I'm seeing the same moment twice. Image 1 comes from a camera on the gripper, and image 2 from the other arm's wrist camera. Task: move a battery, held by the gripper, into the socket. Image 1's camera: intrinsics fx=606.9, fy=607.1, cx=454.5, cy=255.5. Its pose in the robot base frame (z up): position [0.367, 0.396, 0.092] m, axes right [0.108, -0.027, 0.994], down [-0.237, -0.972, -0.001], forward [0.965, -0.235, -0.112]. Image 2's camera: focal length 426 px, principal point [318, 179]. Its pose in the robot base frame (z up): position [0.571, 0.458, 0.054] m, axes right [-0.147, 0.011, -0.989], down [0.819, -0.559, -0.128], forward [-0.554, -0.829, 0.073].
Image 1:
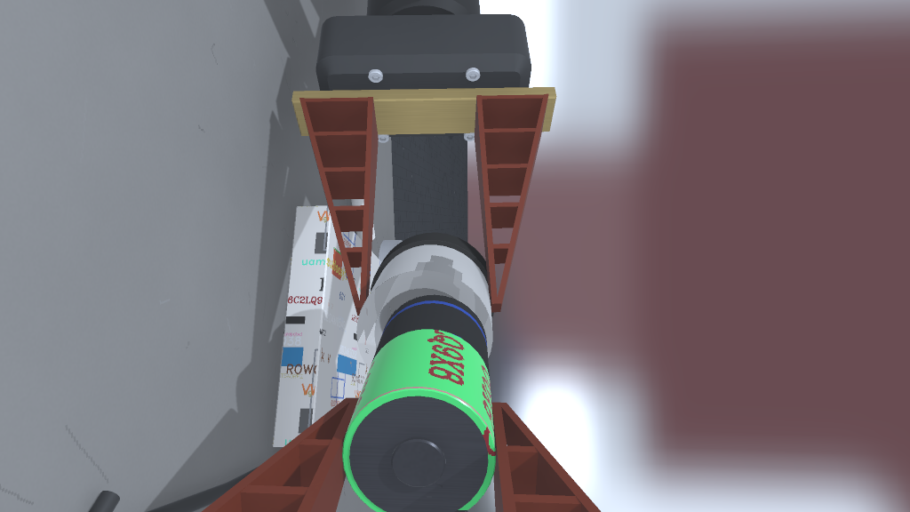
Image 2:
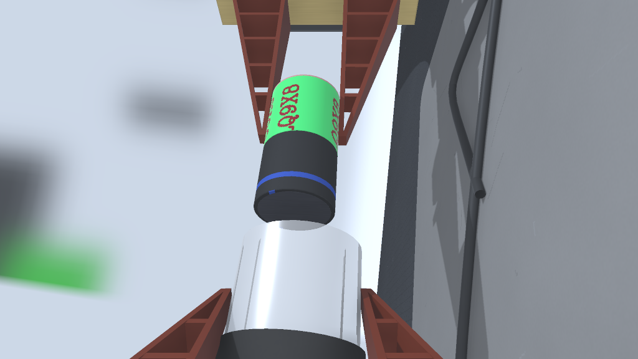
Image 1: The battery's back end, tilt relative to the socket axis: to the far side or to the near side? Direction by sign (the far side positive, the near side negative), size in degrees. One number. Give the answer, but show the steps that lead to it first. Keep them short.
Leading end at [434, 344]
50 mm back along its center line: [418, 459]
If it were straight, that would be at [414, 458]
The difference has a component of 0.4 px to the far side
At about 5.27 px/mm, that's 0.4 / 5.27 = 0.1 mm
Its back end leans asin(0.1 / 50) = 0° that way
Final answer: 0

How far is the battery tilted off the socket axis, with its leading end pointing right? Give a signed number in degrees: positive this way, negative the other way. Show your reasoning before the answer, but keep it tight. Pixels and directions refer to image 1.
Leading end at [434, 344]
50 mm back along its center line: [418, 459]
If it were straight, that would be at [414, 458]
The difference has a component of 4.6 px right
At about 5.95 px/mm, that's 4.6 / 5.95 = 0.8 mm
Its back end leans asin(0.8 / 50) = 1° that way, so its leading end points left
Final answer: -1

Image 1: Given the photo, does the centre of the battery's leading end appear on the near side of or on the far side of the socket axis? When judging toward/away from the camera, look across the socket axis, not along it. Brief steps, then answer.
Image 1: leading end at [434, 344], socket at [424, 336]
Image 2: leading end at [294, 212], socket at [302, 249]
Let g be the gap along the axis, d the offset away from image 1's camera, and s the offset to the right in image 1
s ≈ 3.0 mm
In image 1 it looks 1.4 mm out along the axis: 0.38 g + 0.93 d - 0.02 s = 1.4
In image 2 it looks 11.4 mm out along the axis: 0.91 g - 0.4 d - 0.12 s = 11.4
Solving: g = 11.5 mm, d = -3.1 mm
Final answer: near side
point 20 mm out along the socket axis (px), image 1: [417, 367]
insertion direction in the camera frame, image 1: [0.04, -0.24, 0.97]
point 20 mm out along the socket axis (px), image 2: [307, 194]
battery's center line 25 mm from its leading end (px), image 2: [300, 150]
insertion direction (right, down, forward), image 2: [-0.07, 0.82, -0.56]
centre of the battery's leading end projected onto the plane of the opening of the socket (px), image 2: [290, 245]
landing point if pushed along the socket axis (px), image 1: [437, 327]
